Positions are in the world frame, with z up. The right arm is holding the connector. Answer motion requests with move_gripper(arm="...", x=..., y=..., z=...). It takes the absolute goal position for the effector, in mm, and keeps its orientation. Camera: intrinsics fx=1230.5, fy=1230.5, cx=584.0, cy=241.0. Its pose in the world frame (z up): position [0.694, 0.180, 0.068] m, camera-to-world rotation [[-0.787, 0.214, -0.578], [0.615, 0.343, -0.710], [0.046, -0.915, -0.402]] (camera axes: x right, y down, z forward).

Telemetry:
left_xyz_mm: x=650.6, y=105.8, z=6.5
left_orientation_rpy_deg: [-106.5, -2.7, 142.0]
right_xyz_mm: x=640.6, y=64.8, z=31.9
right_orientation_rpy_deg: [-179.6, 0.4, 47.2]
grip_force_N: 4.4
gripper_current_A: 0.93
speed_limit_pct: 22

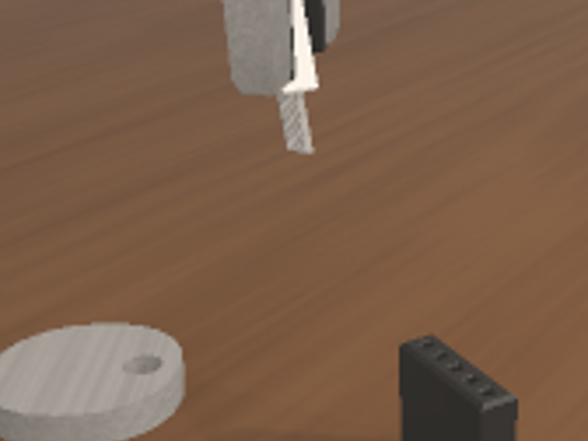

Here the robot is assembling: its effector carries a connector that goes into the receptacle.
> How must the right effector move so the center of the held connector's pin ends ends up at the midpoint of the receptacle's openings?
move_gripper(arm="right", x=641.9, y=97.6, z=21.7)

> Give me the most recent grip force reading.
4.4 N
